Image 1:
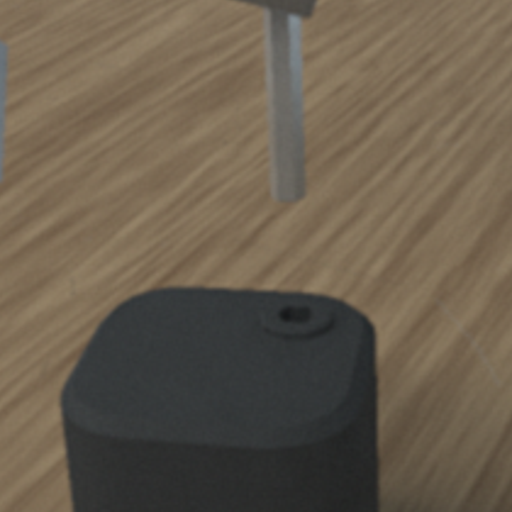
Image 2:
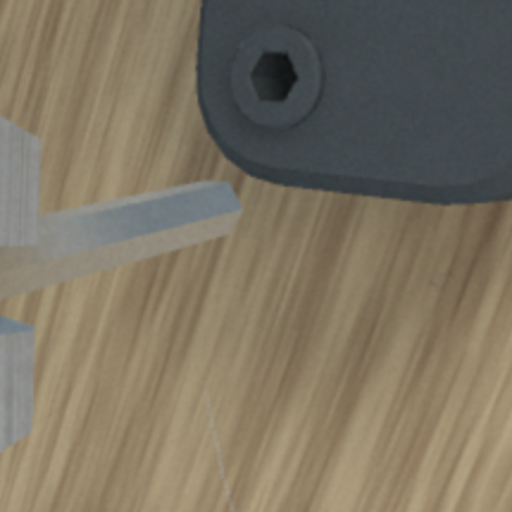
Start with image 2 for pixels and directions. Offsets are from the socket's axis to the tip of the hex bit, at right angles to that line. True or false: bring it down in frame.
False
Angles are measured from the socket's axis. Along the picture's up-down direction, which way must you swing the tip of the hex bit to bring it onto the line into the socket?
Downward
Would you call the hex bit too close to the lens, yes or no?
Yes
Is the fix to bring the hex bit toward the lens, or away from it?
Away from the lens, 2.0 mm.
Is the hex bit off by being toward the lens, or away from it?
Toward the lens, 2.0 mm.
